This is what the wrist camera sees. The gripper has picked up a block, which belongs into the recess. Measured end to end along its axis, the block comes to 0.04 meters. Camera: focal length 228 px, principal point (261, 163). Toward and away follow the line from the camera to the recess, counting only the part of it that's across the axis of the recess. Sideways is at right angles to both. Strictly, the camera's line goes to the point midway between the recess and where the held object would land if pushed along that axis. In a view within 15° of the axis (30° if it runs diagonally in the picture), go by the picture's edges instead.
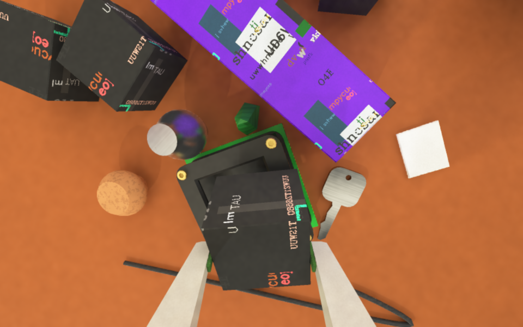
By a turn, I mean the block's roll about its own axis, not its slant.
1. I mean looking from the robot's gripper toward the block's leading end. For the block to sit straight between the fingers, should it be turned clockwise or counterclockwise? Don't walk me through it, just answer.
Clockwise

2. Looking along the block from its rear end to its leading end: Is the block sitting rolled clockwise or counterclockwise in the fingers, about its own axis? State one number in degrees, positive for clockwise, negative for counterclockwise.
-7

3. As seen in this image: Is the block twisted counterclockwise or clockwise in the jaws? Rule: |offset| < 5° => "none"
Counterclockwise
